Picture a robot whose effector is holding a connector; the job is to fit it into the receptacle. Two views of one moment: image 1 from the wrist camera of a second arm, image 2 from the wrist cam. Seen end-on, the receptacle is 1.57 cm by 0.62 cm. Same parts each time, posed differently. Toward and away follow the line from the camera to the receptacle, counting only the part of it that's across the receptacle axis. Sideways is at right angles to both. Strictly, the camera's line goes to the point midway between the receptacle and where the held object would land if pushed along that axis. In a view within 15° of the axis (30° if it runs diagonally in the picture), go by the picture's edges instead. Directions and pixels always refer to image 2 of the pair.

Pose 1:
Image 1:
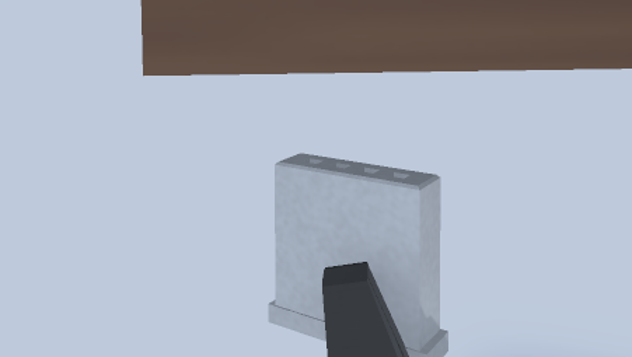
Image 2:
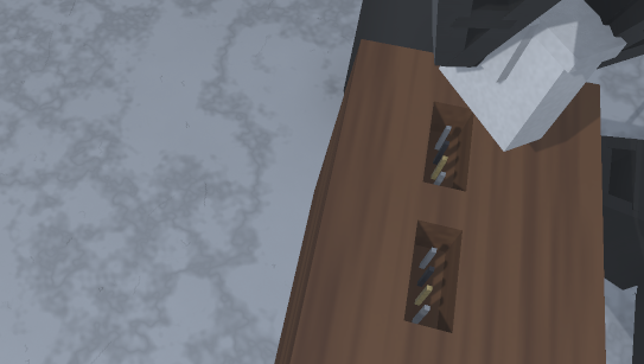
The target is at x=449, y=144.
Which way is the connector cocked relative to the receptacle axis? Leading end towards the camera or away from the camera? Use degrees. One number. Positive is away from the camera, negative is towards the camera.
-0.3
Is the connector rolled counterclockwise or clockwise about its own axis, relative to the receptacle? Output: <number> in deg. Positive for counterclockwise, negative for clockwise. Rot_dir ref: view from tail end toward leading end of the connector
+37.6
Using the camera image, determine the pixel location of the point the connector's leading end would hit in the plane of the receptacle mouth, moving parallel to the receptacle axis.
x=453, y=157
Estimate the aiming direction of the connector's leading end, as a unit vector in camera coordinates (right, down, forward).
[0.03, 0.49, 0.87]

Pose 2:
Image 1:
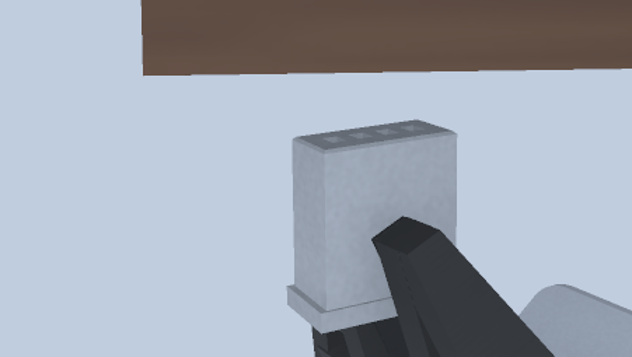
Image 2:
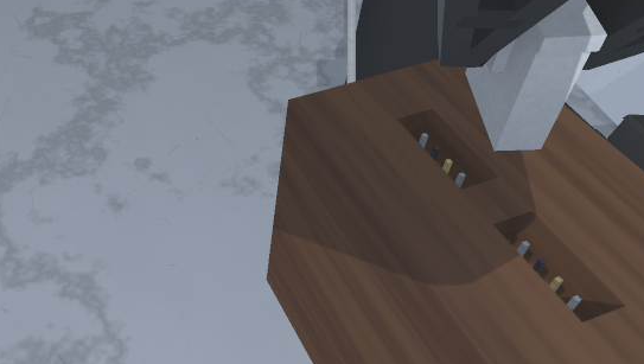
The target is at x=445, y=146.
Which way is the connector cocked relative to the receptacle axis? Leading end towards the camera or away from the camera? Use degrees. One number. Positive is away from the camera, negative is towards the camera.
+3.2
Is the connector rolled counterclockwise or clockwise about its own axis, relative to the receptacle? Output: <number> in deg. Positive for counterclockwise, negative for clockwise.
-22.4
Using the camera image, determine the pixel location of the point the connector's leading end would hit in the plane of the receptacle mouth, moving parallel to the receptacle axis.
x=478, y=158
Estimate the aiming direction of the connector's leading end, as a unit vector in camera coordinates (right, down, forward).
[0.09, 0.62, 0.78]

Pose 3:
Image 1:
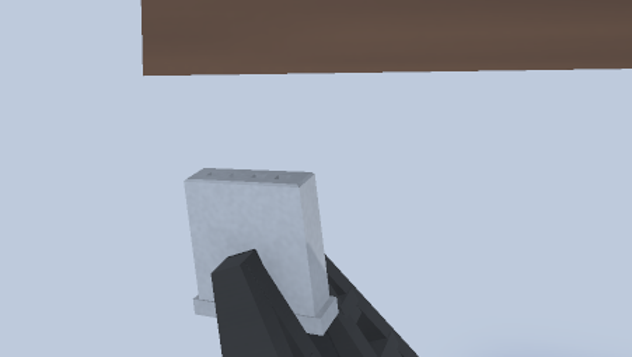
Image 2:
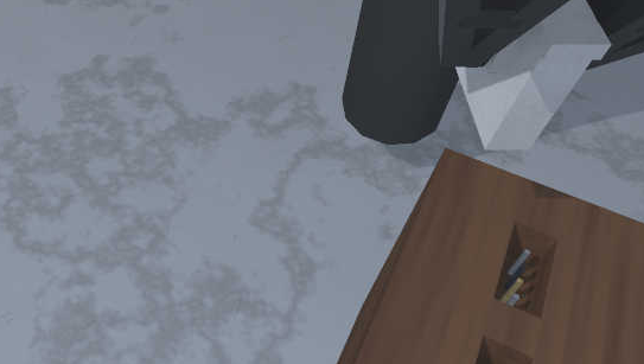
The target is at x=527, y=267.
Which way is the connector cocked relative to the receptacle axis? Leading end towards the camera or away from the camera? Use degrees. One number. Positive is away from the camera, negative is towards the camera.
+6.0
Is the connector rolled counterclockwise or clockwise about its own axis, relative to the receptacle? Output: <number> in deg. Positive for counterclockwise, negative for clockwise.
+29.5
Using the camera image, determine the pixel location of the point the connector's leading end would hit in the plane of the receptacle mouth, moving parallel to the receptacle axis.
x=439, y=195
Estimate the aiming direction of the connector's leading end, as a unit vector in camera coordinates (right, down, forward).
[0.00, 0.57, 0.82]

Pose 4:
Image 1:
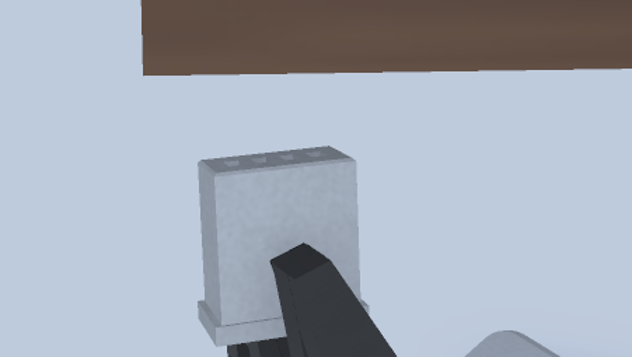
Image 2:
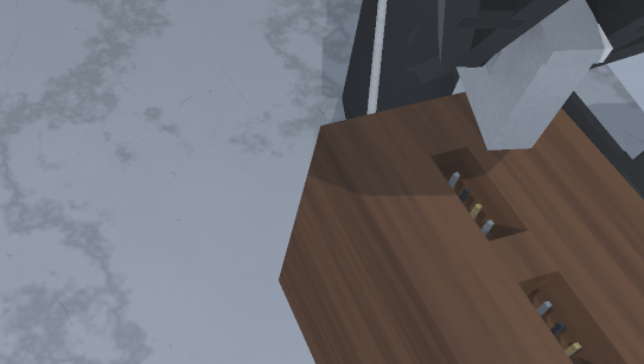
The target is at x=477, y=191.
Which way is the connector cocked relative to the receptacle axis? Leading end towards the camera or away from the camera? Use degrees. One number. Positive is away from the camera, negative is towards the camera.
+2.6
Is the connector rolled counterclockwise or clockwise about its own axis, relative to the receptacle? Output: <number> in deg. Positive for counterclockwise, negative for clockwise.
-14.7
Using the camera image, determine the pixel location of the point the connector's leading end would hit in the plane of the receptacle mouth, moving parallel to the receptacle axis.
x=457, y=162
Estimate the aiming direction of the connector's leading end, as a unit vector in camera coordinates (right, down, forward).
[0.03, 0.53, 0.85]

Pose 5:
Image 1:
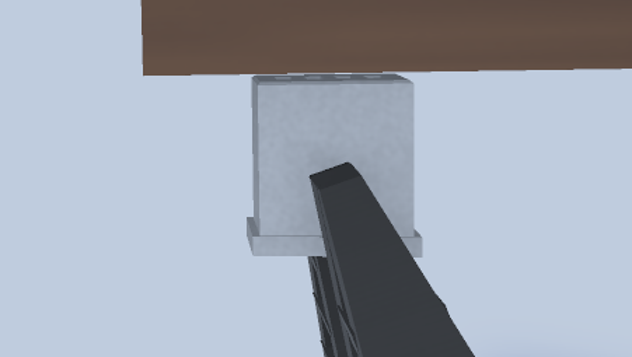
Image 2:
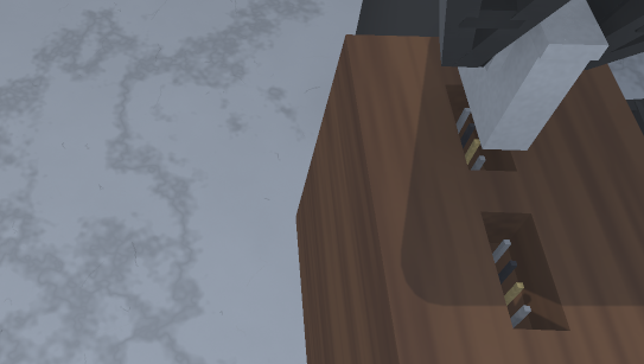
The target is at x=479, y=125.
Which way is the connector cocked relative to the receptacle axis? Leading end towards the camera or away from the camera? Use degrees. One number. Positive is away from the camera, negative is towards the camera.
0.0
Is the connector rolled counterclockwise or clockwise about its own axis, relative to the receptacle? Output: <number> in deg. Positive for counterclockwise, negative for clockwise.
0.0
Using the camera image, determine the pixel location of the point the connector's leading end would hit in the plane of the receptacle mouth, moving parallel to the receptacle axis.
x=479, y=125
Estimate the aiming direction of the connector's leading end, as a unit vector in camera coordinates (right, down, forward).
[0.00, 0.57, 0.82]
